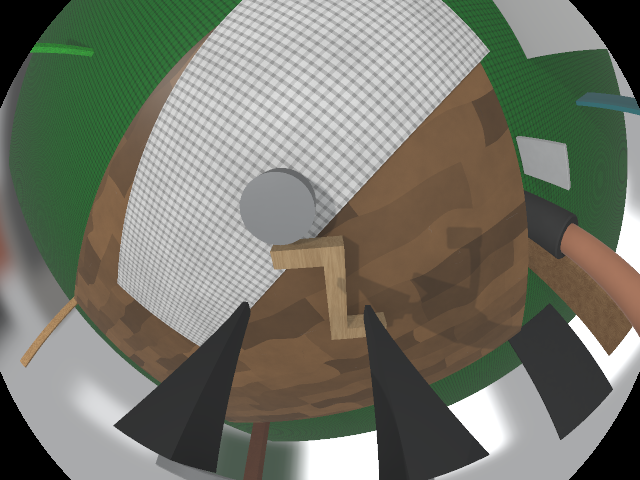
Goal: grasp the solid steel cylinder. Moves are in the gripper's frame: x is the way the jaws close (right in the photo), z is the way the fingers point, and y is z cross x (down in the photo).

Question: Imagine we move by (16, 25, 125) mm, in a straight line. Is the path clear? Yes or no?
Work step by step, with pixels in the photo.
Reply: Path of the gripper's tip: (305, 310) to (328, 249)
Height above the table: 111 mm to -14 mm
After 91 mm, a finger hits the Z-shaped block at (288, 263).
Answer: No

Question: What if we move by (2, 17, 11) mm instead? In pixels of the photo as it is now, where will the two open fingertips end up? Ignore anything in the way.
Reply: (260, 313) and (361, 315)

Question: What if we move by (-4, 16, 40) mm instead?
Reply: (261, 287) and (349, 290)
